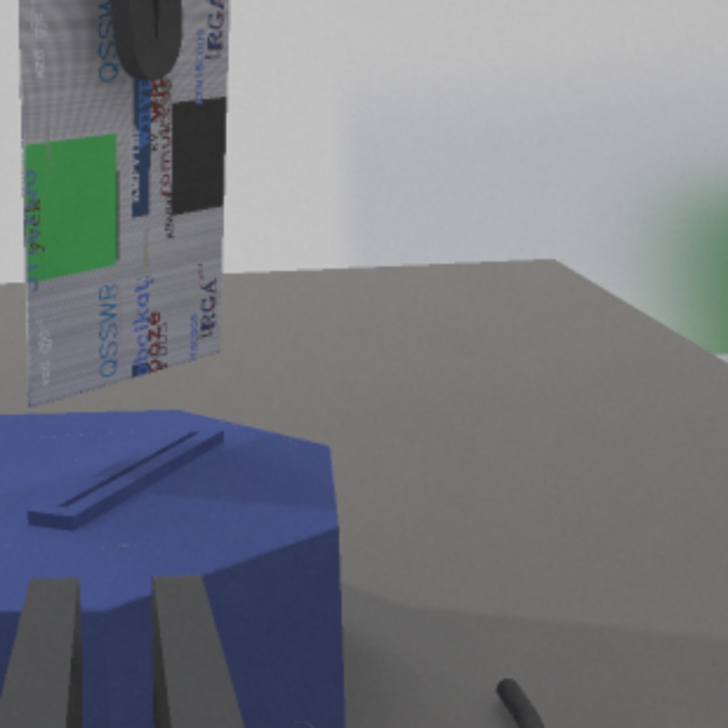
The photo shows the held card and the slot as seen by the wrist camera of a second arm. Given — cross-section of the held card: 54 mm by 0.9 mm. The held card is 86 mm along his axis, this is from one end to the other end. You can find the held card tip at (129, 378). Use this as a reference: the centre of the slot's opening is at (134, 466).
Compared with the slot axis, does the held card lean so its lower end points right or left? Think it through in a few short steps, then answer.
Lower end at (129, 378)
50 mm back along its center line: (130, 148)
If it were straight, that would be at (114, 145)
The difference has a component of 15.4 px right
At about 4.83 px/mm, that's 15.4 / 4.83 = 3.2 mm
Its back end leans asin(3.2 / 50) = 4° that way, so its lower end points left
Answer: left

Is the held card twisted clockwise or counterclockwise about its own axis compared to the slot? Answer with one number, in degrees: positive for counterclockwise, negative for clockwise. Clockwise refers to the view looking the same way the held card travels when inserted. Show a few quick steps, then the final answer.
Across its lower end, its midline runs from (34, 406) to (214, 353)
Matched to the slot, that would run from (66, 416) to (184, 345)
So it's rolled about 20° clockwise
Answer: -20

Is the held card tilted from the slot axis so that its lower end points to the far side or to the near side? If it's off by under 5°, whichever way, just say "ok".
far side

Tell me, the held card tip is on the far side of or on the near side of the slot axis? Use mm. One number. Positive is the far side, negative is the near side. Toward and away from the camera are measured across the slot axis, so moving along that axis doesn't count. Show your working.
Lower end at (129, 378), slot at (134, 466)
Gap along the axis ≈ 15.0 mm
Pushed straight in, it lands at (134, 444)
Its miss has a component of 21.3 px to the far side
Scale that way ≈ 1.29 px/mm
Offset = 21.3 / 1.29 = 16.5 mm
Answer: 16.5

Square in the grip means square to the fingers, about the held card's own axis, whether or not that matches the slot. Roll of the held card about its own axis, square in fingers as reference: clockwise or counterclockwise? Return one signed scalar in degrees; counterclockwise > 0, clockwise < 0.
-17

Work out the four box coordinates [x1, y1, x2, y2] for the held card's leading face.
[33, 353, 215, 406]

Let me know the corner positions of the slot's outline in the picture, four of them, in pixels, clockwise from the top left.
(58, 505), (190, 432), (198, 433), (67, 506)

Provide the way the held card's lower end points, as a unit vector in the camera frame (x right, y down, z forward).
[0.00, 0.95, 0.31]
